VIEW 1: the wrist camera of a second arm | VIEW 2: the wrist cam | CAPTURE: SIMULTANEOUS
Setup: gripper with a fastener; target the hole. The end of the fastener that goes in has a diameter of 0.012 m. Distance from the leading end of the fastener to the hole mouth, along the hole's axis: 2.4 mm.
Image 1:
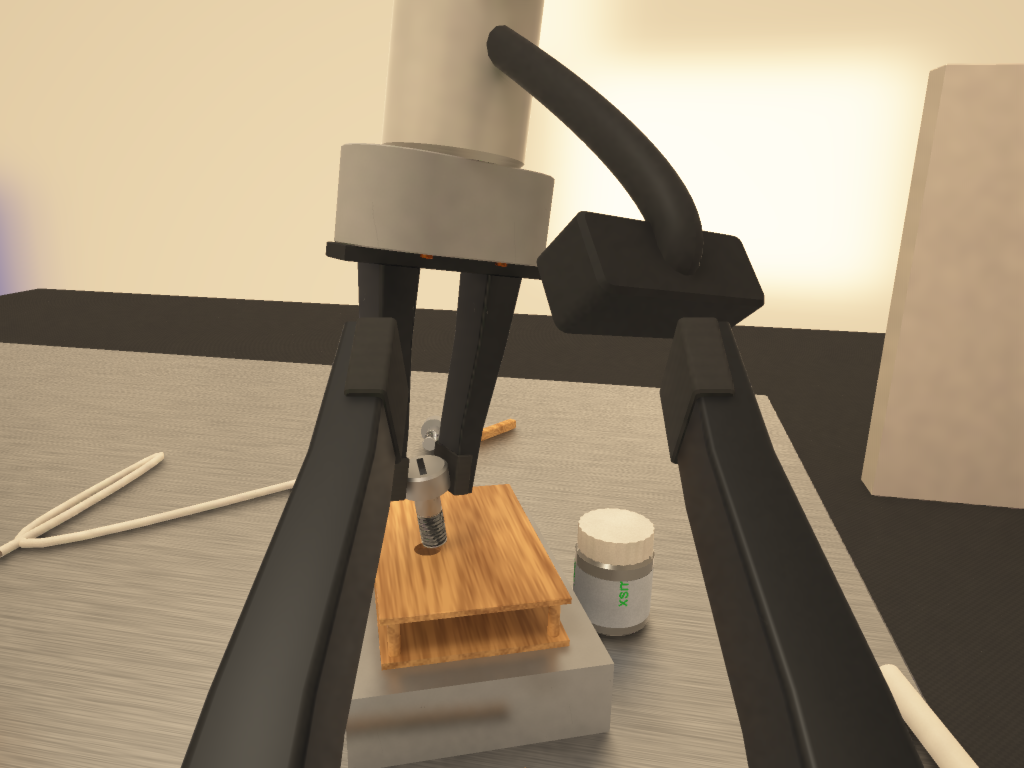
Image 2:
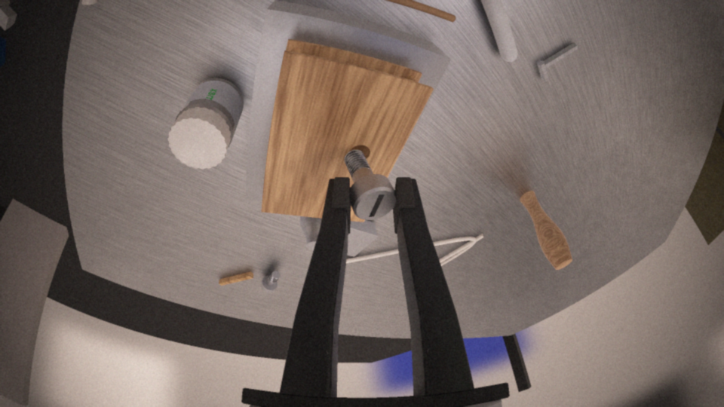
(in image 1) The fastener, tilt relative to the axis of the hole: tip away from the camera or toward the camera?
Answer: Away

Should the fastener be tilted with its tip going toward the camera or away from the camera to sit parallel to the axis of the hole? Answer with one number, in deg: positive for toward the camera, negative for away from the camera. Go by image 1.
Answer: +6

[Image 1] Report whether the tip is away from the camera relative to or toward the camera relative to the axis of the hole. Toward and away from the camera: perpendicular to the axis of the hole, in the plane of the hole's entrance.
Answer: Away
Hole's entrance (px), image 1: [427, 548]
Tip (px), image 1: [434, 541]
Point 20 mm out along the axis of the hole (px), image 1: [427, 508]
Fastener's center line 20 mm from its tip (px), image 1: [428, 504]
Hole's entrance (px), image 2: [359, 153]
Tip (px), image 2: [353, 157]
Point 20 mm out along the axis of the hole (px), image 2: [364, 176]
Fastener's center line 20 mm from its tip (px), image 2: [364, 179]
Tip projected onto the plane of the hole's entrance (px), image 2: [353, 154]
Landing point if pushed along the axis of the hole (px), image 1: [434, 546]
